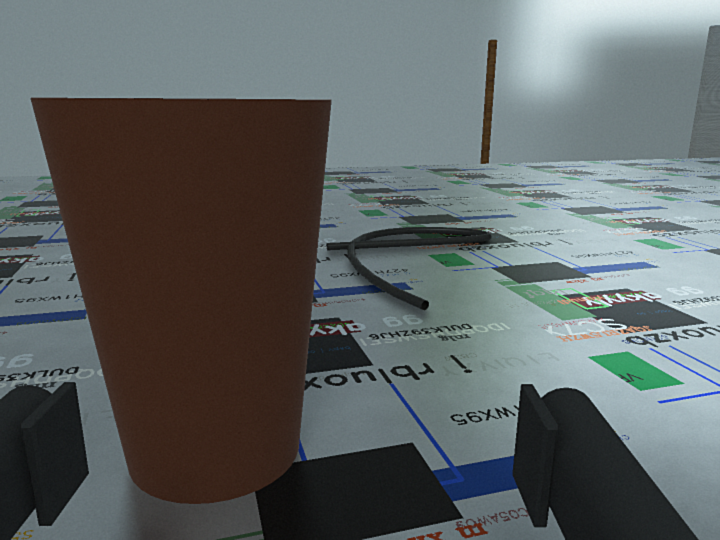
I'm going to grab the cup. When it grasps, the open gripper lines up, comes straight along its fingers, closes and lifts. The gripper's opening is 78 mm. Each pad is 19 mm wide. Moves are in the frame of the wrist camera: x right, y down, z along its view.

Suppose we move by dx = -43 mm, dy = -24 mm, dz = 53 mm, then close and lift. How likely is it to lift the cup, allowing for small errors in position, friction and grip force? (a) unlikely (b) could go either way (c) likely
b
